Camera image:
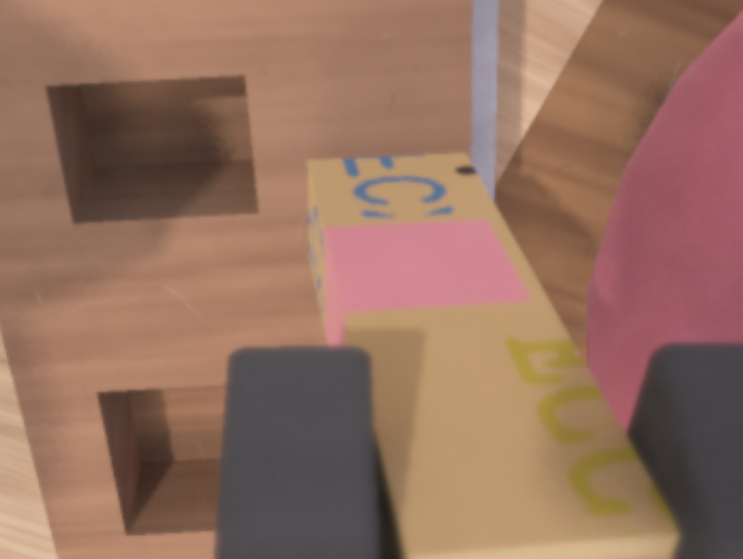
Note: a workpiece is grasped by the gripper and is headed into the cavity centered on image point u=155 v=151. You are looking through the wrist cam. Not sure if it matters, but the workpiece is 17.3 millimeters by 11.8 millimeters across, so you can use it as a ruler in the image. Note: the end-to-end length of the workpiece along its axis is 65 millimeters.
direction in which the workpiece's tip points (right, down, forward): [-0.14, -0.53, 0.84]
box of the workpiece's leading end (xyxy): [314, 157, 456, 248]

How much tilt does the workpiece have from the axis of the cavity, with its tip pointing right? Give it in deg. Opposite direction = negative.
-6

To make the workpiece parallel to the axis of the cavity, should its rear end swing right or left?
left

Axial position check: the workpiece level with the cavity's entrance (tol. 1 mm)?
no
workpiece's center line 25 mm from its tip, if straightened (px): (399, 315)
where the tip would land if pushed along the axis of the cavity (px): (380, 169)
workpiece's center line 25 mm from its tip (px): (426, 314)

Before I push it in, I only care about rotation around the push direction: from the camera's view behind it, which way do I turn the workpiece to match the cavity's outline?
Counterclockwise

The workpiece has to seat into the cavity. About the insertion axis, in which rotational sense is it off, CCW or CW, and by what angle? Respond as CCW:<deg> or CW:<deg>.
CW:3
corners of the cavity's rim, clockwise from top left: (45, 85), (244, 75), (258, 213), (72, 223)
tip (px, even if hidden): (385, 203)

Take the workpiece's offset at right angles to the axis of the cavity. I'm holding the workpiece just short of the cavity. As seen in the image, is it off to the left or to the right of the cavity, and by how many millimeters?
To the right, 26.4 mm
